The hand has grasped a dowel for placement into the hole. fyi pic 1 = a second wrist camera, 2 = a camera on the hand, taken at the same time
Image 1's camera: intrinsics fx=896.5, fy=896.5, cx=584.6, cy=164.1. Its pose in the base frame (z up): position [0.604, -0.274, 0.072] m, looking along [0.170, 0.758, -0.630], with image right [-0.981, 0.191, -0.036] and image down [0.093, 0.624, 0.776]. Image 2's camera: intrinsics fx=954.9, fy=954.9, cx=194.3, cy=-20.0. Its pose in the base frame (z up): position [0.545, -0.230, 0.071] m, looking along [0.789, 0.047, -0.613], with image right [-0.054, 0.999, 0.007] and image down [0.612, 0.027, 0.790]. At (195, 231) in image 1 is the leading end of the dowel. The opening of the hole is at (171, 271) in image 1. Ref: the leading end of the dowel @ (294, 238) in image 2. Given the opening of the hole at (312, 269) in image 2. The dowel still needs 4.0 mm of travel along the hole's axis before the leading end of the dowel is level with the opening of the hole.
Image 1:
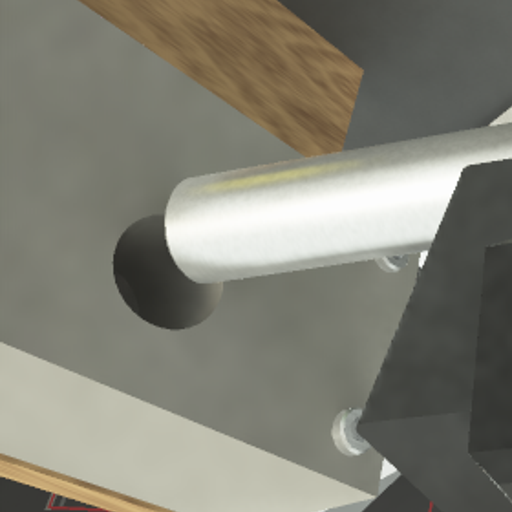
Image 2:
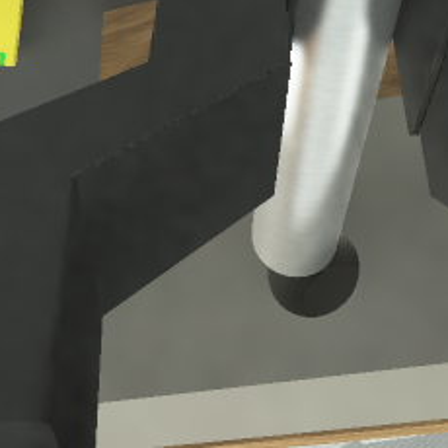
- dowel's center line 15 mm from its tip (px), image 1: (336, 208)
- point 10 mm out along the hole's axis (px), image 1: (235, 240)
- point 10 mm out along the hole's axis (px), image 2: (289, 239)
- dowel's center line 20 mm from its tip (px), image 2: (308, 156)
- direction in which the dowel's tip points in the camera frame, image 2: [0.00, 0.64, 0.77]
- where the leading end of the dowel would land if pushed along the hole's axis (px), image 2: (303, 249)
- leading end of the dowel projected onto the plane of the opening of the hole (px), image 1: (171, 243)
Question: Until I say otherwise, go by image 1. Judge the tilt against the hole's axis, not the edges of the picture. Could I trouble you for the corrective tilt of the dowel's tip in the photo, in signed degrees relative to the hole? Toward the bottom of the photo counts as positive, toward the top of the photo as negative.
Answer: +15.6°
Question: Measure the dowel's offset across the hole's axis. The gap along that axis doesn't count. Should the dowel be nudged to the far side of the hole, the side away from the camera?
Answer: No
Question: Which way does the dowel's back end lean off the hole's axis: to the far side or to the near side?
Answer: far side
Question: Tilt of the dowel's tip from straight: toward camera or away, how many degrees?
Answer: Toward, 15.2°
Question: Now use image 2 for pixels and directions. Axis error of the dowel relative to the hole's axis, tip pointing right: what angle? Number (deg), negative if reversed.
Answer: -21.5
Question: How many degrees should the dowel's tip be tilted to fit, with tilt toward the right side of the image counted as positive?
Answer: 21.5°
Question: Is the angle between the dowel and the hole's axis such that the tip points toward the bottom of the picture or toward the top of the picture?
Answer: down
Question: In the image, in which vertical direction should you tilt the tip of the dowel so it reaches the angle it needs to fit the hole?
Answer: Up
